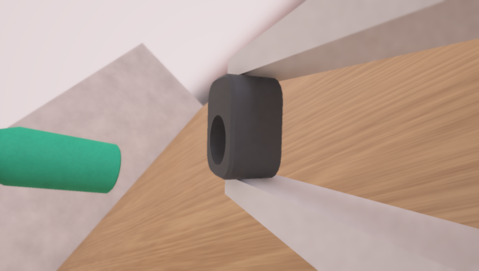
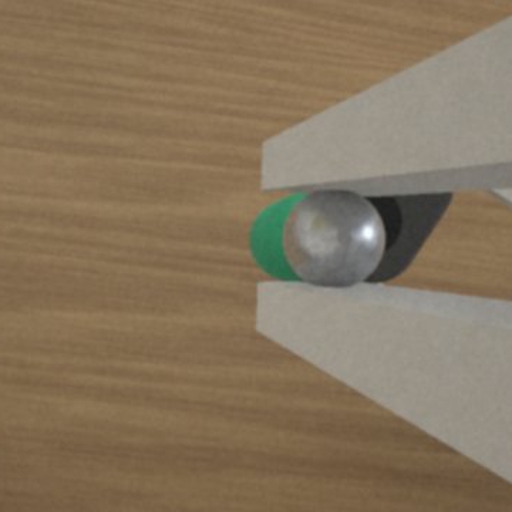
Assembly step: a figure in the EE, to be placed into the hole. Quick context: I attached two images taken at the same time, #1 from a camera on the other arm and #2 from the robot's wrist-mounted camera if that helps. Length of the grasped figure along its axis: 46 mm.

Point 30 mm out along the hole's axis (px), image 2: [343, 216]
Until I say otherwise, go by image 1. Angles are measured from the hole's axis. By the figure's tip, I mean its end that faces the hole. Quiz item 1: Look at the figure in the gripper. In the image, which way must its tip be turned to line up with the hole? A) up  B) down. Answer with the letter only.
A
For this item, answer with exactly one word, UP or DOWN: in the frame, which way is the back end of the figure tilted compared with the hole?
UP
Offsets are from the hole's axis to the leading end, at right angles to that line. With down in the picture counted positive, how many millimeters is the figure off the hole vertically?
8.4 mm
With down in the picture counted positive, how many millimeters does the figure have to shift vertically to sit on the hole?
-8.4 mm
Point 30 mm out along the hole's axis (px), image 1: [113, 139]
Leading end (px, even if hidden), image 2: [289, 240]
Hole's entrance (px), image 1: [217, 140]
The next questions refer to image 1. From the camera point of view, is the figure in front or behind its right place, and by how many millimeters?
Behind, 6.6 mm
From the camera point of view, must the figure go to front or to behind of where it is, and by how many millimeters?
To front, 6.6 mm
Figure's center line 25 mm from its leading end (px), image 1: [6, 154]
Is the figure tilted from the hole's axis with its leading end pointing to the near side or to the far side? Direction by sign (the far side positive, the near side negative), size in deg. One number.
+19
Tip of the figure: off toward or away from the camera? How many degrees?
Away, 19°
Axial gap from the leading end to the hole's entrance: 30.5 mm
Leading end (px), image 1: [111, 168]
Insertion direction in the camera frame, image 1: [0.93, 0.01, 0.38]
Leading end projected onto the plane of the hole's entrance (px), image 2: [321, 240]
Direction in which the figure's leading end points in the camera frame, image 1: [0.74, 0.20, 0.64]
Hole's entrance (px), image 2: [365, 220]
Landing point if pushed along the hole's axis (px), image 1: [211, 166]
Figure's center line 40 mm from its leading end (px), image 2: [333, 238]
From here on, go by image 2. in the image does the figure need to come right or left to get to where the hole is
right
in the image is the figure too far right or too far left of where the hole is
too far left
